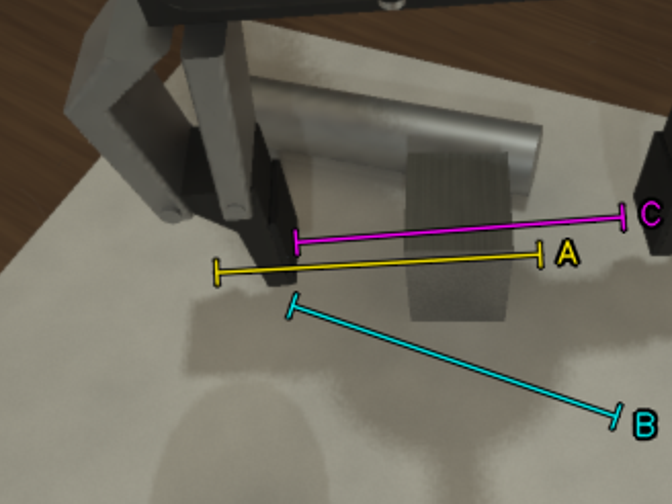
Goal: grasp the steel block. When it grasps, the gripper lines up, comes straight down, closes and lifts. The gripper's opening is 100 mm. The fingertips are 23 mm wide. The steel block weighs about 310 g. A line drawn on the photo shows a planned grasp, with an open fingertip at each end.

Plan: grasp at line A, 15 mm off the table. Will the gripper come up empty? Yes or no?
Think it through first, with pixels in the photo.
Open fingertips: (216, 272) and (540, 254)
Way in: clear.
The fingers overlap it by 20 mm from their tips.
Width at the pads: 29 mm
Once gripped, the pads press on it head-on.
Weight: about 310 g
Center of mass: (457, 239), 5 mm horizontally from the middle of where it's gripped
The pads can hold that.
Answer: No
